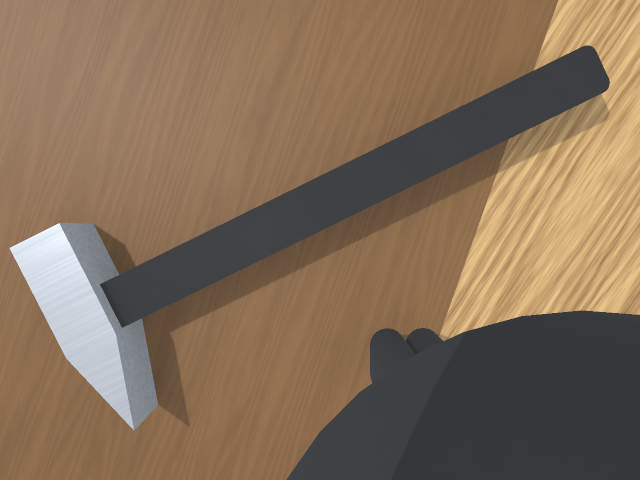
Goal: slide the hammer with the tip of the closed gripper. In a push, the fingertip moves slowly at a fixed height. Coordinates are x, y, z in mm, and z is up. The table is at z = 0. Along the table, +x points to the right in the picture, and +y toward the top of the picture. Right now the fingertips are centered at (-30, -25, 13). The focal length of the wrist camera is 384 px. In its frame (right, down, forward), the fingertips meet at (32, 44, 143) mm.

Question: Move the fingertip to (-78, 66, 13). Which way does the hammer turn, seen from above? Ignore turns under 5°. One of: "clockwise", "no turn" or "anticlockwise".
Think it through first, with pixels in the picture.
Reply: The push goes from (404, 358) to (275, 110).
In the picture, it goes mostly up.
The center of mass is at (128, 291). Projected to the push's height, it's at (124, 292).
The push's line passes right of the center of mass.
Pushing up, right of the center of mass, turns it counterclockwise.
Answer: anticlockwise
